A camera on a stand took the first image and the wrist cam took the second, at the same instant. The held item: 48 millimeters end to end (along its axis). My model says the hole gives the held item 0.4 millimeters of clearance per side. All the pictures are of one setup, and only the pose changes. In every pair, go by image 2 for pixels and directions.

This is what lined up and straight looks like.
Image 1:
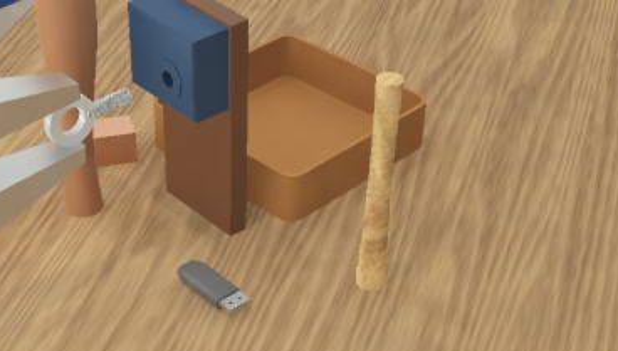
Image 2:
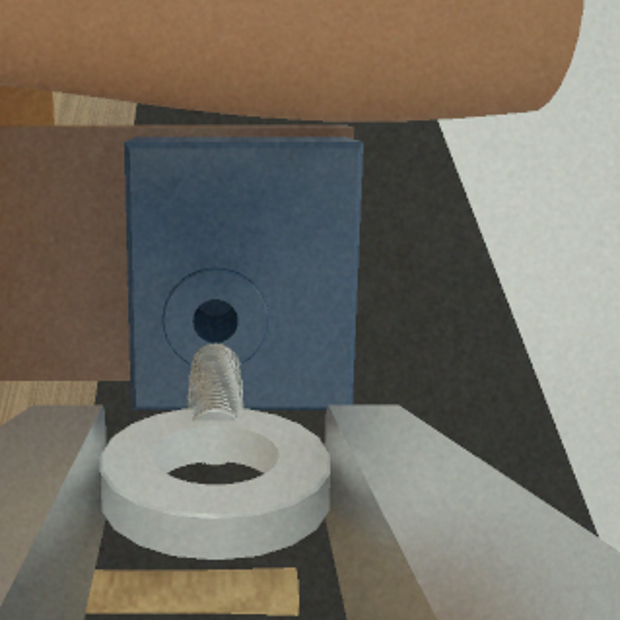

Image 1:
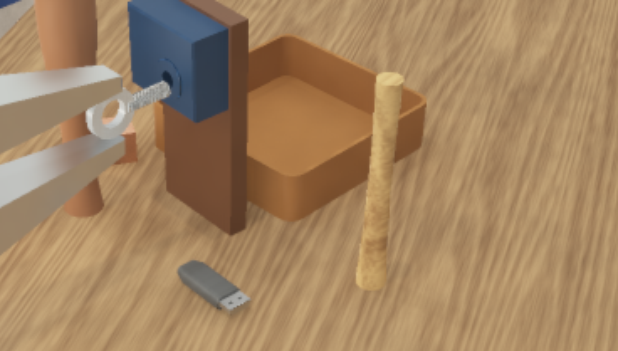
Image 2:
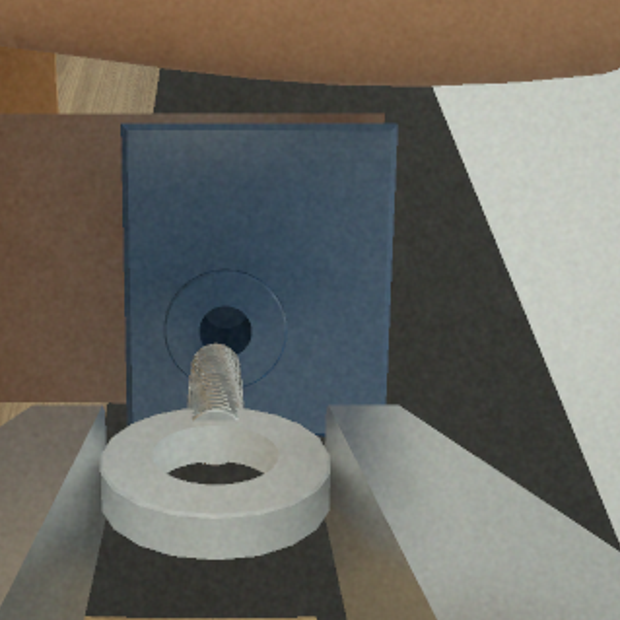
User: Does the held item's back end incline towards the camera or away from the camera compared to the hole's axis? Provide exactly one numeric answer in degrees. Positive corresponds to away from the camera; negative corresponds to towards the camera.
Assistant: 2
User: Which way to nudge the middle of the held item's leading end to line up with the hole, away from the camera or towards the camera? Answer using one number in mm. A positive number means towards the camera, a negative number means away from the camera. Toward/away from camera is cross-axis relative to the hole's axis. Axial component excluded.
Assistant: 4.4
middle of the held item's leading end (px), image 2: [215, 365]
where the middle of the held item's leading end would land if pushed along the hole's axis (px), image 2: [216, 356]
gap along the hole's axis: 4.7 mm

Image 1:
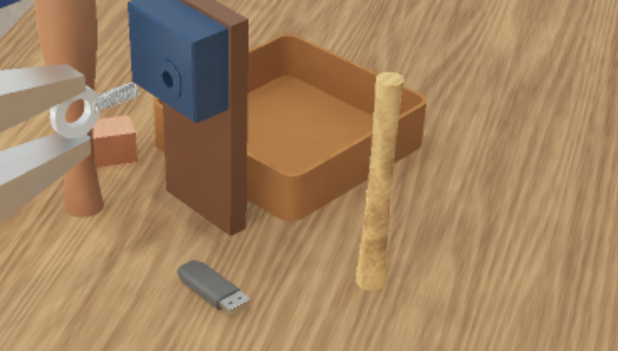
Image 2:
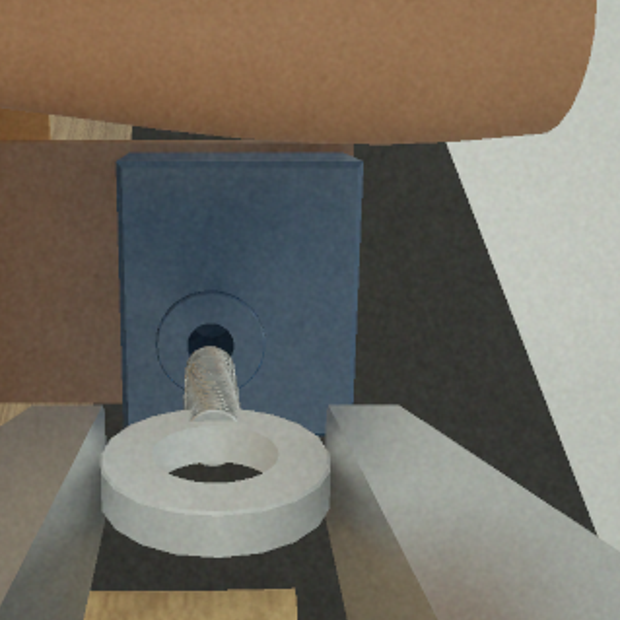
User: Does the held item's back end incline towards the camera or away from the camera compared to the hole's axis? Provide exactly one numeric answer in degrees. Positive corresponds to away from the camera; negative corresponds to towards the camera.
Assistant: -1
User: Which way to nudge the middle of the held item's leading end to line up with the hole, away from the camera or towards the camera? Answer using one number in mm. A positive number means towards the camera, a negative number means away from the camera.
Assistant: -2.6
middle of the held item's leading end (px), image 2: [209, 368]
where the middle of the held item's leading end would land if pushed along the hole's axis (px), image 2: [210, 332]
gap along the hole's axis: 18.9 mm

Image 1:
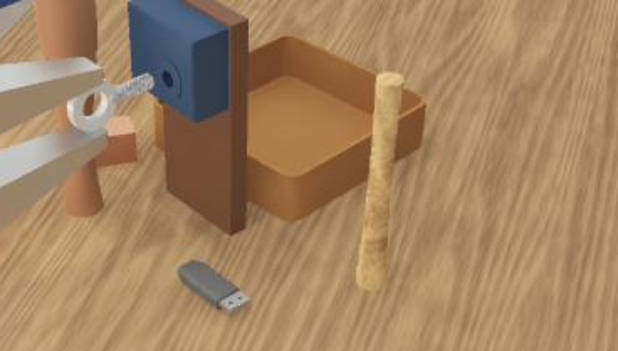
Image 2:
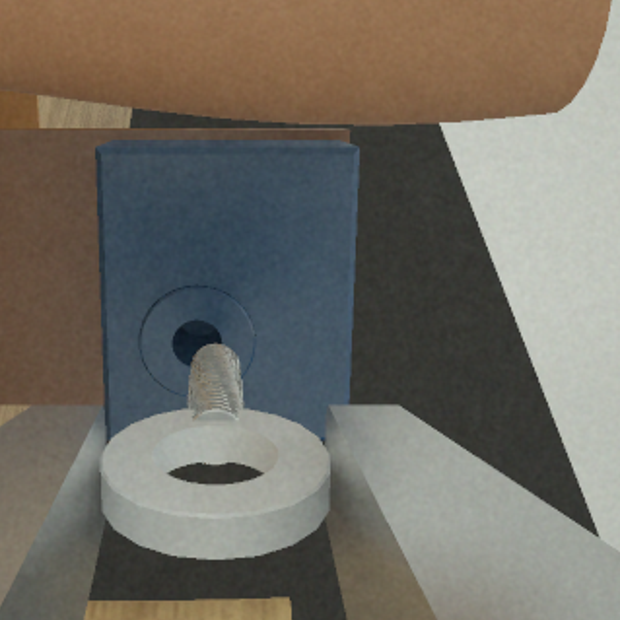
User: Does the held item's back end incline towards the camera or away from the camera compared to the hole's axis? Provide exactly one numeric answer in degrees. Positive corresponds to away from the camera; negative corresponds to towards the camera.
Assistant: 0
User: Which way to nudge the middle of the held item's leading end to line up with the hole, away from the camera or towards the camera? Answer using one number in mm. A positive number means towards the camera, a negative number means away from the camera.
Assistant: -0.2
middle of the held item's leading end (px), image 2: [215, 365]
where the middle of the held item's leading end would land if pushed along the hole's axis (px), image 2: [215, 343]
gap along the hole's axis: 10.9 mm

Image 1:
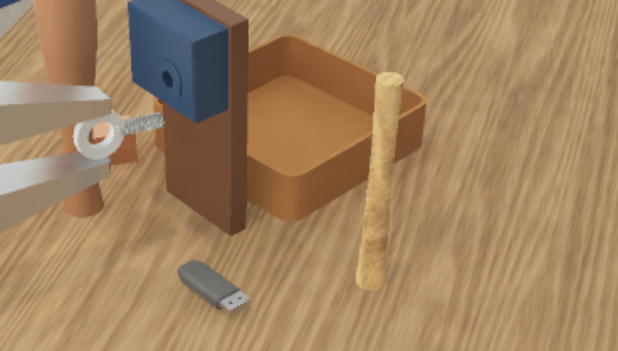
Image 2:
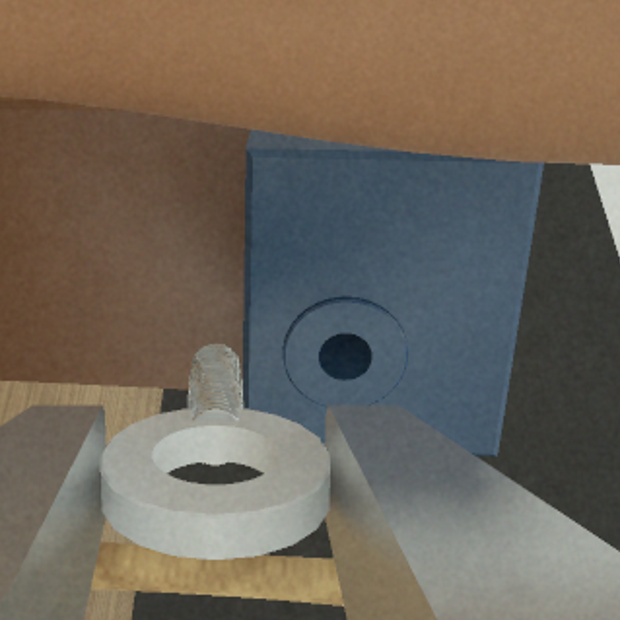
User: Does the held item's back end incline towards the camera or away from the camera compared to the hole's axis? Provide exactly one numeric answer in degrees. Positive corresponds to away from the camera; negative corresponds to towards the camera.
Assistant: -8
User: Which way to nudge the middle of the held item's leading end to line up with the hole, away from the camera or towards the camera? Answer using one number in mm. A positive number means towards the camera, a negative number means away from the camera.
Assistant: -0.4
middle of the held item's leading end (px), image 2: [215, 365]
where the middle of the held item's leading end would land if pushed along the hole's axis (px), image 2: [218, 350]
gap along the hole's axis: 5.4 mm

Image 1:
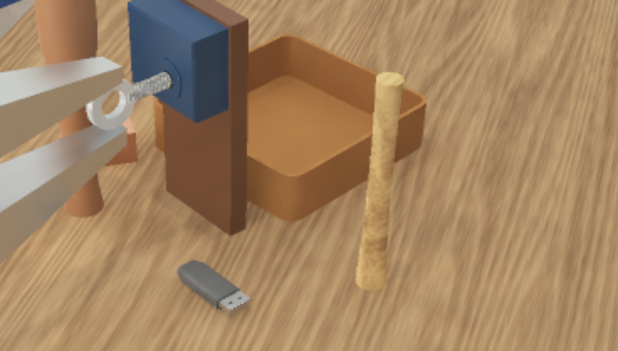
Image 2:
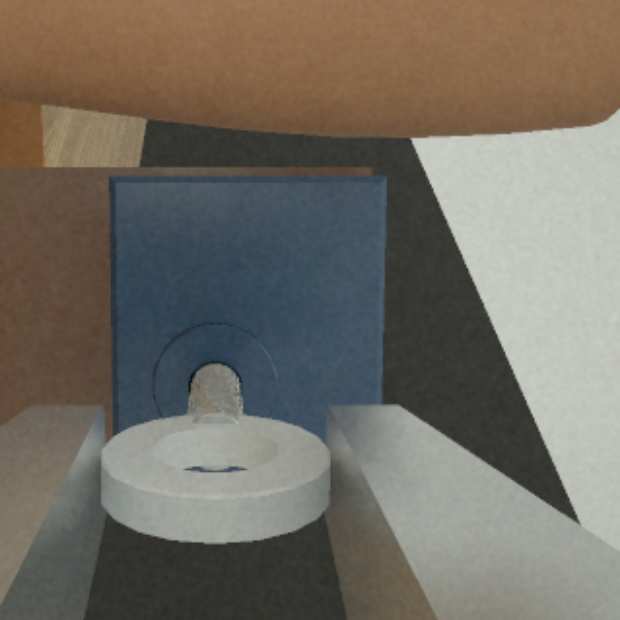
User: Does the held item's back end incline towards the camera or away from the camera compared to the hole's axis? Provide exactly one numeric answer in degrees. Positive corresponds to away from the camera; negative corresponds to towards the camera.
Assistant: 0
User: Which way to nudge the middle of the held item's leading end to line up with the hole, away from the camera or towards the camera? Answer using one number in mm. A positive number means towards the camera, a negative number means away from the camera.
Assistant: -0.1
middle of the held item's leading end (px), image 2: [215, 386]
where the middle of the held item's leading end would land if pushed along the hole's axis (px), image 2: [215, 386]
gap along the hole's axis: 0.2 mm
